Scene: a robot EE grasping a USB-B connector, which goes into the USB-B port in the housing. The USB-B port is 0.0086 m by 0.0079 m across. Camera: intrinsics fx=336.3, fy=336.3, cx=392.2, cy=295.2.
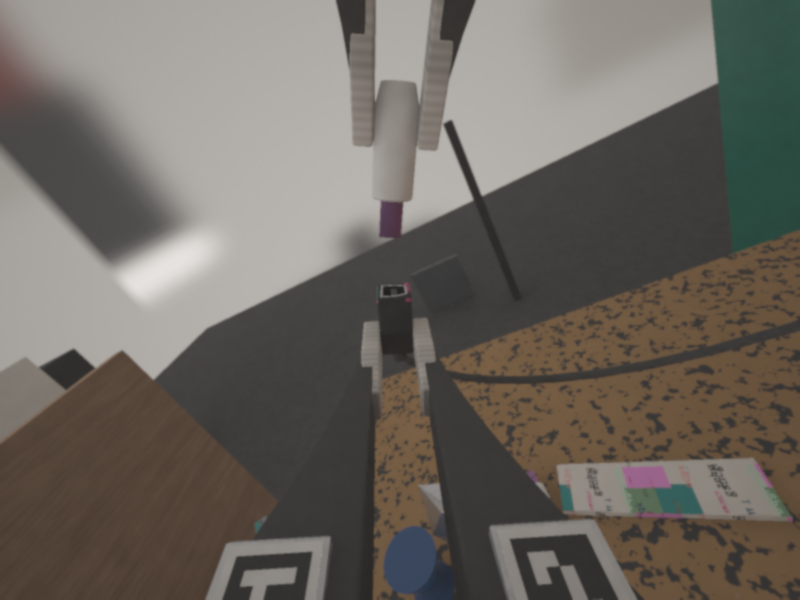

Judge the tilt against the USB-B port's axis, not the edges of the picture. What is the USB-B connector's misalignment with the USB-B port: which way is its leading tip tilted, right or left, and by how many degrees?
Left, 7 degrees
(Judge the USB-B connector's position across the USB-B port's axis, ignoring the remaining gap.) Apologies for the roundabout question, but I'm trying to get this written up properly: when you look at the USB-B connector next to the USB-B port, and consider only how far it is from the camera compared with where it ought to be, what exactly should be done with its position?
Move it closer to the camera
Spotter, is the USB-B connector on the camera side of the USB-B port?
No
